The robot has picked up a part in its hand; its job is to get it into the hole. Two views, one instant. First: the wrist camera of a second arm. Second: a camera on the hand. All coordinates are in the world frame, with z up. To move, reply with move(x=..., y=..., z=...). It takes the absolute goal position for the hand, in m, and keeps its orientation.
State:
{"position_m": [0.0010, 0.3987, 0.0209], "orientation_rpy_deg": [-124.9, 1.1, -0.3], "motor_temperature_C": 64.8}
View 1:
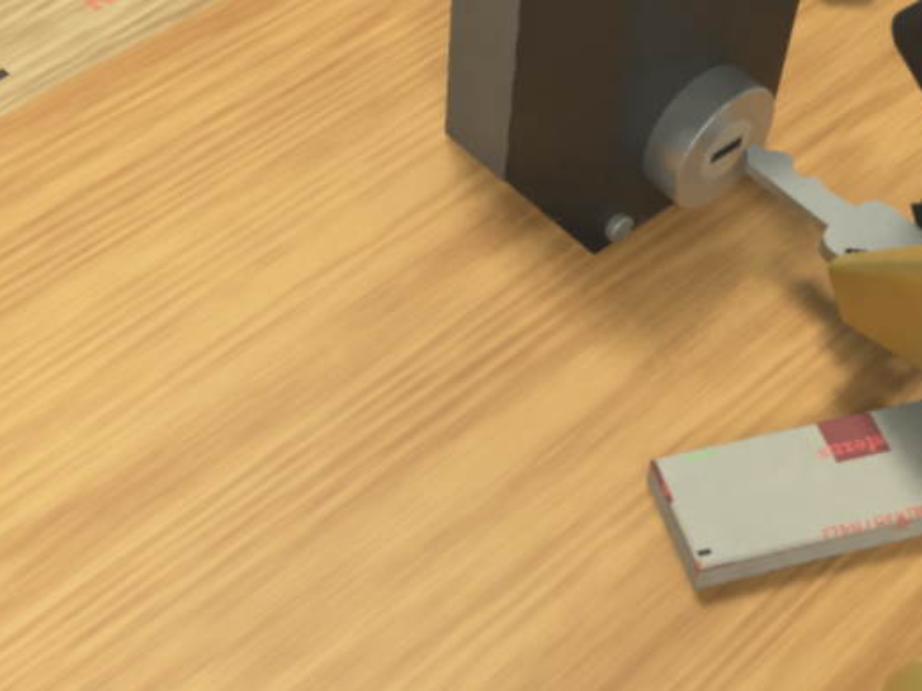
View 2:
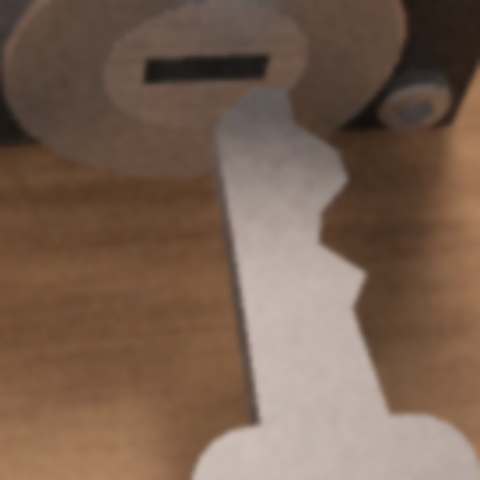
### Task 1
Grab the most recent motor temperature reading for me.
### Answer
64.8 C
